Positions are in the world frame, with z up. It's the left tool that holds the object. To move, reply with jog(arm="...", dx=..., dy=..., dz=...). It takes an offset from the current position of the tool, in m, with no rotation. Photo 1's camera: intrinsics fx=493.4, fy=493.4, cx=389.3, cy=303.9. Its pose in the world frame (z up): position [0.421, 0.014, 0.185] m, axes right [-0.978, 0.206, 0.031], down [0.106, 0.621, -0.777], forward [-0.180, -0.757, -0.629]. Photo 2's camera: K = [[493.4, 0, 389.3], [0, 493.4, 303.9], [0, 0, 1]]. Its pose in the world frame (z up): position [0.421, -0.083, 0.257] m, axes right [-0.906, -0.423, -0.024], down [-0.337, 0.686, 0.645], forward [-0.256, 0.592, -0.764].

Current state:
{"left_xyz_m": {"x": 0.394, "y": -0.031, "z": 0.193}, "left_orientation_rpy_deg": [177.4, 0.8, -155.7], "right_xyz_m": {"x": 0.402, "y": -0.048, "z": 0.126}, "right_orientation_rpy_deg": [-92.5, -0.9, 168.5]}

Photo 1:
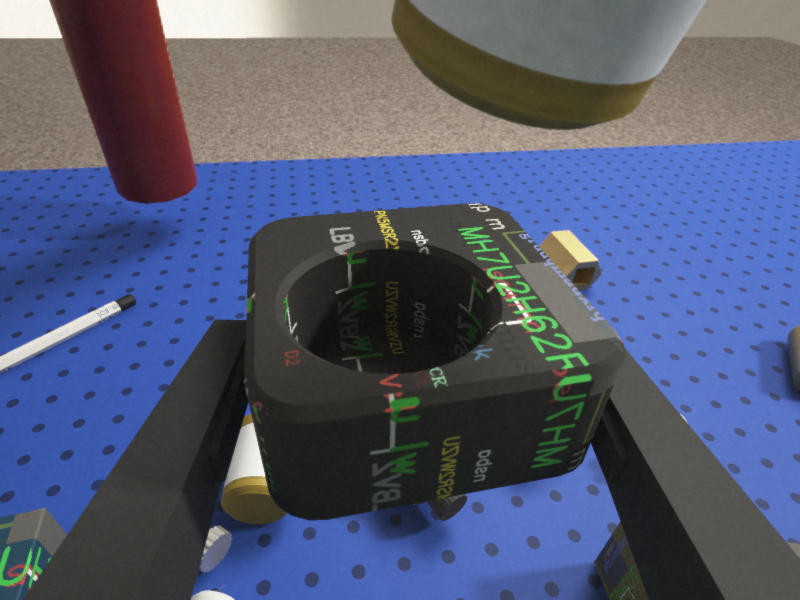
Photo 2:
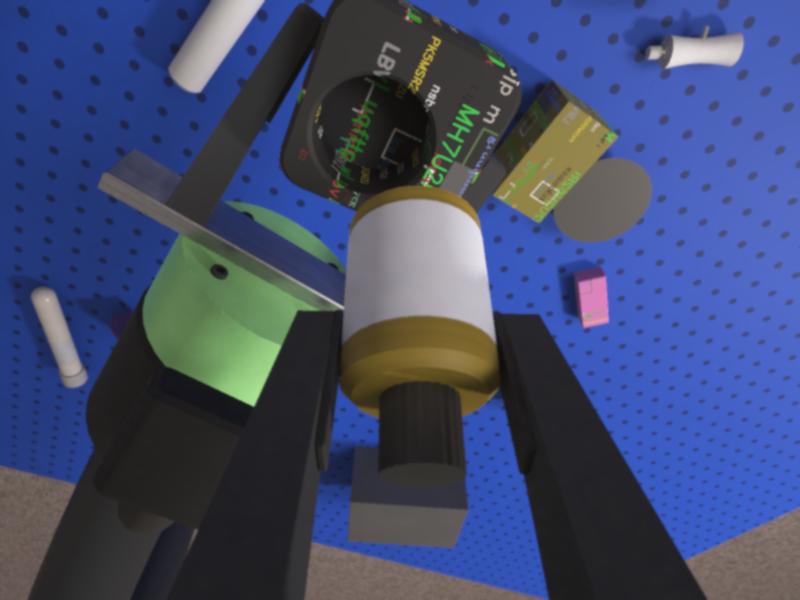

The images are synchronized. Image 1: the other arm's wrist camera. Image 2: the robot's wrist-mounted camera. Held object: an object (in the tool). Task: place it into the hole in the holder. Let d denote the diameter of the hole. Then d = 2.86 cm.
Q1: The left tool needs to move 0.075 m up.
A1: jog(arm="left", dx=0.000, dy=0.000, dz=0.075)

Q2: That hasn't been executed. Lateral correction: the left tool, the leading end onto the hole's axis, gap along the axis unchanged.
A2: jog(arm="left", dx=0.012, dy=-0.003, dz=0.000)
